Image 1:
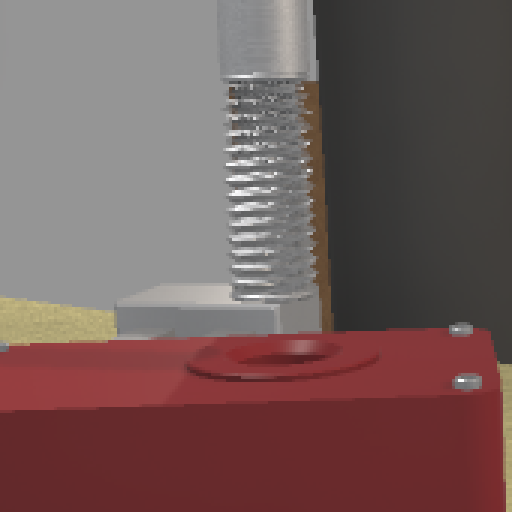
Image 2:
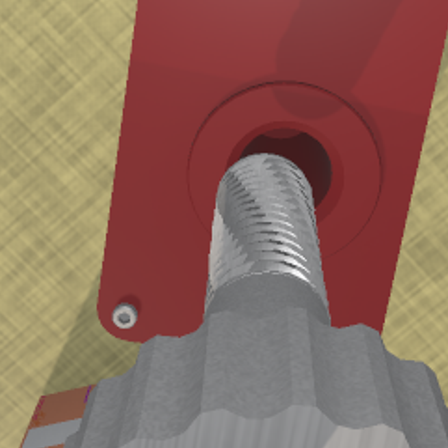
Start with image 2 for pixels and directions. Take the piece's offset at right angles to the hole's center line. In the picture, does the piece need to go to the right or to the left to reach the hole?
It needs to go to the right.
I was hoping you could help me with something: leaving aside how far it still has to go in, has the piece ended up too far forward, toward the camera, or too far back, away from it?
forward
